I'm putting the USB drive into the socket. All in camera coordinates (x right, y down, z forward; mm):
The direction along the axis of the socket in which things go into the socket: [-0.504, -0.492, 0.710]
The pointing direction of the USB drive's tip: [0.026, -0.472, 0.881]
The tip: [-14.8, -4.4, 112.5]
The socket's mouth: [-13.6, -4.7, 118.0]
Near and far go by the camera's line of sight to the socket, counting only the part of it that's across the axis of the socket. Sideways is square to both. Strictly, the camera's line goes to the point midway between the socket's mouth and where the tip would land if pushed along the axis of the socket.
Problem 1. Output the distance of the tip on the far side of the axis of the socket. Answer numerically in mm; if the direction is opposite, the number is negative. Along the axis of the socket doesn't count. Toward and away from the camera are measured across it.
-4.2

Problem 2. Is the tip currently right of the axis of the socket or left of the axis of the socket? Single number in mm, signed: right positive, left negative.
-1.4

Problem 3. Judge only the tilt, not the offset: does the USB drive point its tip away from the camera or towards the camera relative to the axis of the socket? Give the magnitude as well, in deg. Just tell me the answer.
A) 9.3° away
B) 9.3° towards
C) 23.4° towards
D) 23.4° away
D

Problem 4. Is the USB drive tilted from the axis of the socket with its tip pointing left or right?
Right
